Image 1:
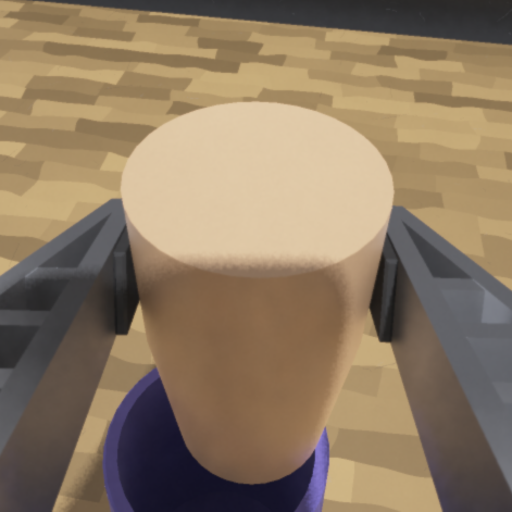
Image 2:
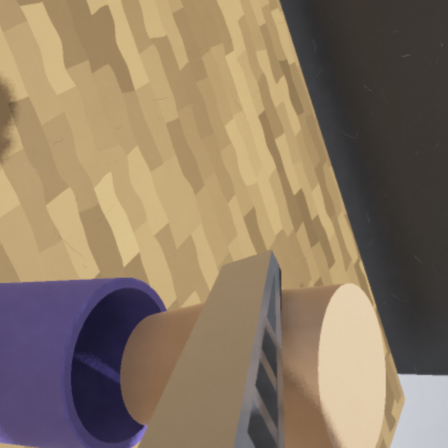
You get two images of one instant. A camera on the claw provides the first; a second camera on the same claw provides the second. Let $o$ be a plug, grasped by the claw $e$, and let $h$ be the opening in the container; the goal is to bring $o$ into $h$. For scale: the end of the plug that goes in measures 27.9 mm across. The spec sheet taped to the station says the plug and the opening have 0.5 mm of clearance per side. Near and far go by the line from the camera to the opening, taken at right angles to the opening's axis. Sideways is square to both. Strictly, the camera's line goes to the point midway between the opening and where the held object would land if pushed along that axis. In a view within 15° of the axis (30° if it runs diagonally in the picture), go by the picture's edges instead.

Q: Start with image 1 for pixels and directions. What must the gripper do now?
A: Move the plug 5.0 mm to the left and 2.9 mm toward the viewer. Then slide it straight in.
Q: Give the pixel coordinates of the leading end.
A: (251, 411)
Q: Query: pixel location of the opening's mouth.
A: (217, 443)
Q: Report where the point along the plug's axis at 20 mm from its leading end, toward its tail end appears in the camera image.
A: (253, 323)
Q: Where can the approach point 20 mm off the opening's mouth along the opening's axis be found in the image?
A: (214, 361)
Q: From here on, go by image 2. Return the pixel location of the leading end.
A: (155, 368)
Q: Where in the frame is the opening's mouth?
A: (124, 362)
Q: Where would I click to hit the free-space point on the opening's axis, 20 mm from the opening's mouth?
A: (205, 364)
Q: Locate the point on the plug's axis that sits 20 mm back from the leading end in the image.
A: (236, 369)
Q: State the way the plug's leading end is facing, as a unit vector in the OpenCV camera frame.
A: [-0.87, 0.19, 0.45]
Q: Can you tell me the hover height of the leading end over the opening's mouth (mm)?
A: 3.3
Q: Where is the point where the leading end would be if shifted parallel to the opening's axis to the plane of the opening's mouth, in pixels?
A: (142, 367)
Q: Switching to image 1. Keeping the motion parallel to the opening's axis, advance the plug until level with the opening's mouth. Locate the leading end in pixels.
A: (251, 424)
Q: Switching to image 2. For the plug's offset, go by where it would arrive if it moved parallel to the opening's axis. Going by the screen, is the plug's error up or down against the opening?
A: The error is down on the screen.
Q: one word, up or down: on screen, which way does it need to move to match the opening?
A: up
